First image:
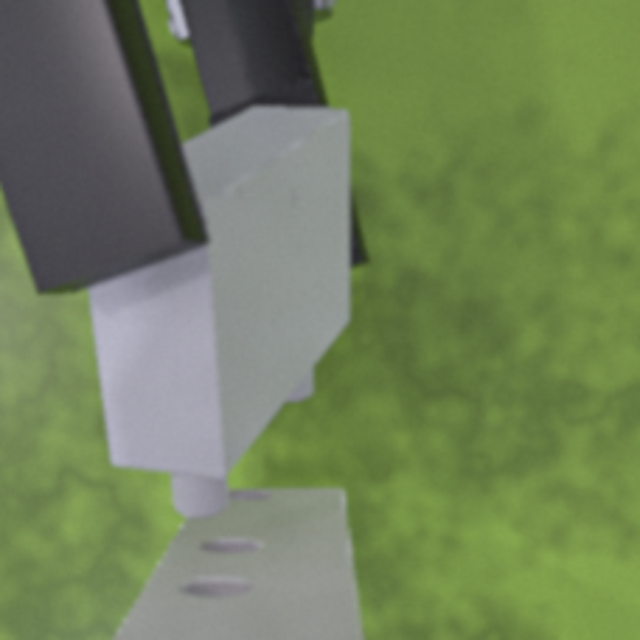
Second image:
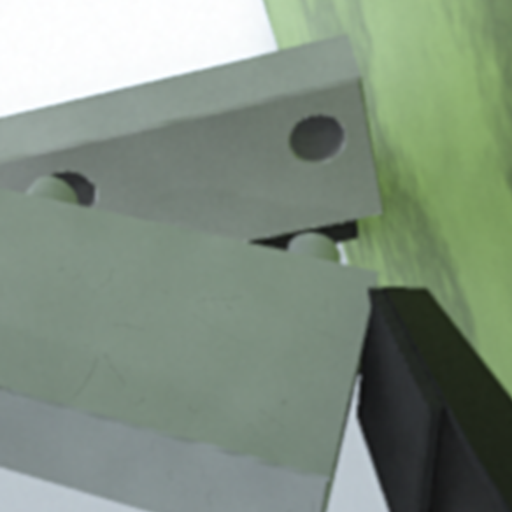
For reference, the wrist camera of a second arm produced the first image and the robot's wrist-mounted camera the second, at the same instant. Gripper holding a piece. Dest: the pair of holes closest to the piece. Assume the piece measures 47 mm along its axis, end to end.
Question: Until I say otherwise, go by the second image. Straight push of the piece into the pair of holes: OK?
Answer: No. Swing the piece's tail end 17.5 deg right and 3.8 deg to the near side, pivoting on its leading end. Roll it 16.6 deg counterclockwise, as seen from its tail end. Move the piece 1.5 mm right and 2.5 mm to the near side. Then slide it straight in.
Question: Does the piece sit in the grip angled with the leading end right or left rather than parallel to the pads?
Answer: Right
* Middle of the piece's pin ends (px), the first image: [250, 444]
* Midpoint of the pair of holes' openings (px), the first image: [240, 517]
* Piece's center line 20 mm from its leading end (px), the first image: [243, 328]
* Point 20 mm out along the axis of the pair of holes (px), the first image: [238, 400]
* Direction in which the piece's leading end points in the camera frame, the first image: [0.02, 0.84, 0.54]
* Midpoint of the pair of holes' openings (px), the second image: [190, 167]
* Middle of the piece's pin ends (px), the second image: [181, 222]
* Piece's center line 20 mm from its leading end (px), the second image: [138, 303]
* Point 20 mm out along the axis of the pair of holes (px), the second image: [190, 235]
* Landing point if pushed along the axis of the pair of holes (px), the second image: [182, 179]
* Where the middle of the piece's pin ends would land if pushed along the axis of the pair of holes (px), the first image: [251, 520]
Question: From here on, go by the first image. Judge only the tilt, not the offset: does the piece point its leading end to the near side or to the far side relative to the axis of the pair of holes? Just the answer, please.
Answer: Far side
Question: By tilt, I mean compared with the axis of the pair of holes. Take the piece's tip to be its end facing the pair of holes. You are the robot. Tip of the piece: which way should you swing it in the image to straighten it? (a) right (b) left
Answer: b
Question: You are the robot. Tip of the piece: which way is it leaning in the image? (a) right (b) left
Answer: a
